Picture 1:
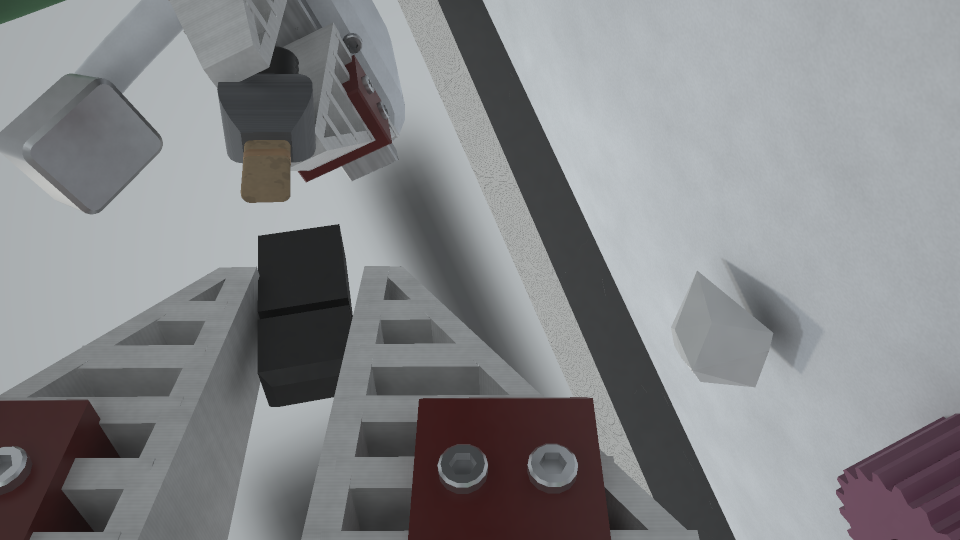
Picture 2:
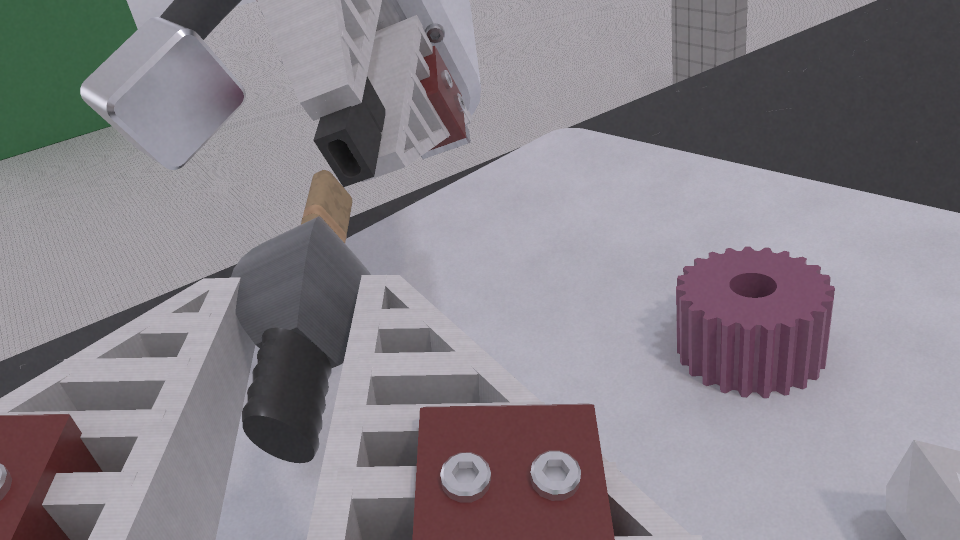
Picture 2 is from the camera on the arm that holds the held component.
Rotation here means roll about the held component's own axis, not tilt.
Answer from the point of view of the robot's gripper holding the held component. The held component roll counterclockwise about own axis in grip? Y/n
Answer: yes
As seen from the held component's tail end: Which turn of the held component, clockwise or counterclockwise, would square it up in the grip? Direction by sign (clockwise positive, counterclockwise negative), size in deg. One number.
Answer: 28
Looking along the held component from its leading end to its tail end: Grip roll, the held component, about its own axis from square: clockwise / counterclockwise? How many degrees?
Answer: clockwise, 28°
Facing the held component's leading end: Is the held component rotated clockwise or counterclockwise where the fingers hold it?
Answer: clockwise
